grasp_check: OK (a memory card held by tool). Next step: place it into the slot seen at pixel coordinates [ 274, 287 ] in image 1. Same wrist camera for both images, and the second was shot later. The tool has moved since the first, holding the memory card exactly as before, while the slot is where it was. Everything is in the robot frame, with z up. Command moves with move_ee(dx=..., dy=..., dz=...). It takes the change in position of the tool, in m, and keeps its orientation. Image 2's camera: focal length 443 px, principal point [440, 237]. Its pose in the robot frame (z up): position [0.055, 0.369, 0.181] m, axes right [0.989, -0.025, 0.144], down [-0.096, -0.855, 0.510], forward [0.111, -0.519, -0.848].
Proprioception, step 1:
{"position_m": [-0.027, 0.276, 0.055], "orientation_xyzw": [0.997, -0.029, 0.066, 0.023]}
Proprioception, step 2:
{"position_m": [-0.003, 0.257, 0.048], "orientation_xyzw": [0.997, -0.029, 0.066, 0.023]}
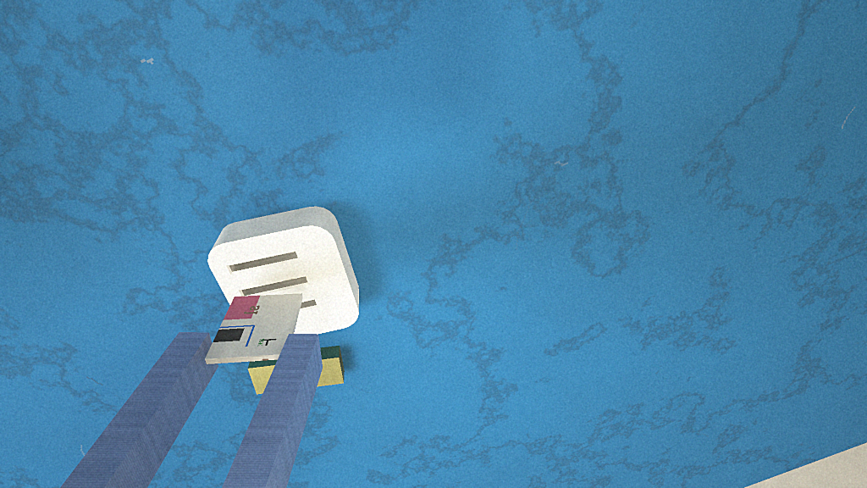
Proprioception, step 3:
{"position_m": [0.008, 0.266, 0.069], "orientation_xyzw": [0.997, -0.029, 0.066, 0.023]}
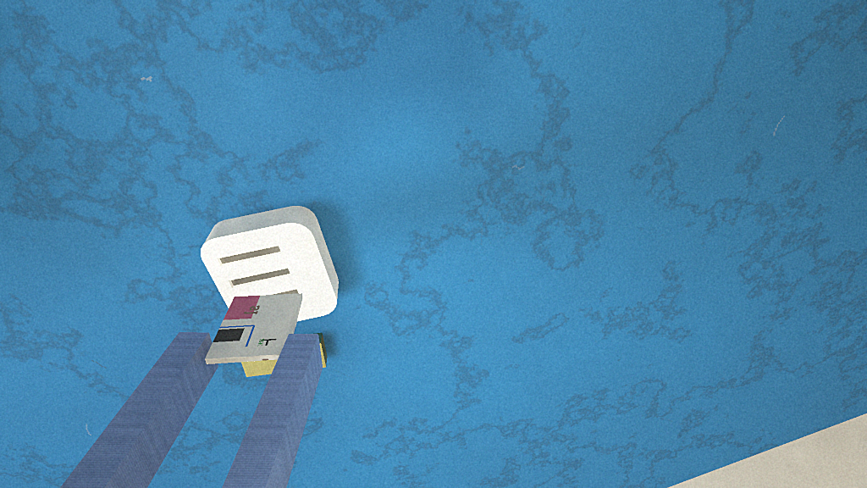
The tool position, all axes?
[0.008, 0.266, 0.069]

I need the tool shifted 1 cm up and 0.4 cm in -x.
move_ee(dx=-0.004, dy=0.000, dz=0.010)

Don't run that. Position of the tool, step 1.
[-0.027, 0.276, 0.055]
